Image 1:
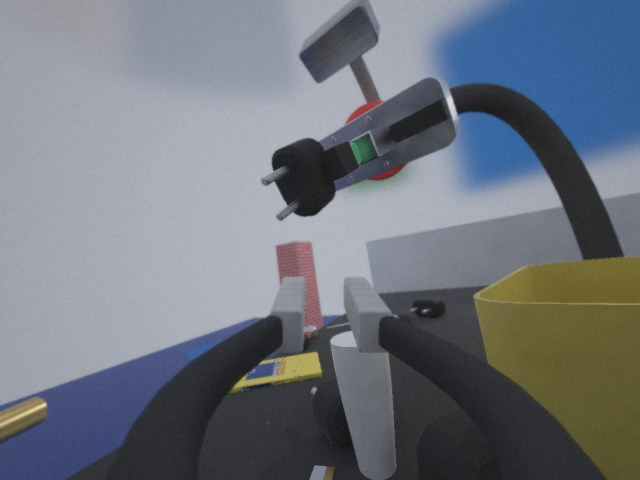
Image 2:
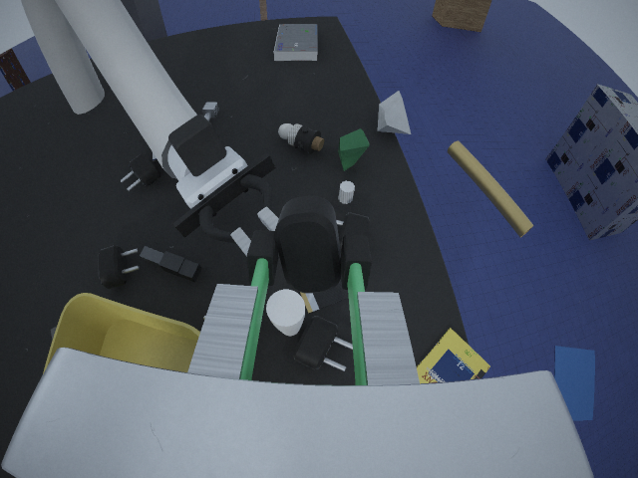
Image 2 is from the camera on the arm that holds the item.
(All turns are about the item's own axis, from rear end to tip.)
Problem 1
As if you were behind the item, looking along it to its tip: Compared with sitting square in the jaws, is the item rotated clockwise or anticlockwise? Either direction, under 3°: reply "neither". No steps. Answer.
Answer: Anticlockwise
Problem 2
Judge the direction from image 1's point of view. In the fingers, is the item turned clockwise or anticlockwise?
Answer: Clockwise
